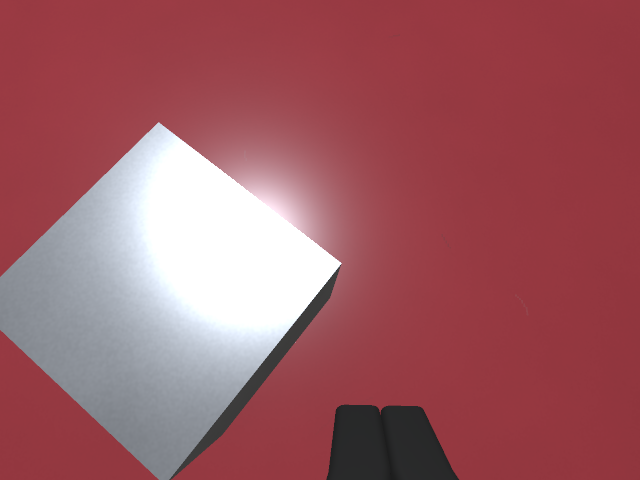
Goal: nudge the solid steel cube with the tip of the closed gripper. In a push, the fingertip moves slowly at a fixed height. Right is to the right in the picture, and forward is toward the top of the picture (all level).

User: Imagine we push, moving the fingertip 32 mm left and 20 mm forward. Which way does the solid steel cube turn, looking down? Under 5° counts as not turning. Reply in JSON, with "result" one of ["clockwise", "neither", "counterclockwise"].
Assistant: {"result": "neither"}

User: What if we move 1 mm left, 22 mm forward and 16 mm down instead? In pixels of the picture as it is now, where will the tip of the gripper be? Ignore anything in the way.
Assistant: (363, 327)

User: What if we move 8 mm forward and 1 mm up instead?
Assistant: (378, 385)

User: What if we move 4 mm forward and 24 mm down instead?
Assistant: (365, 393)
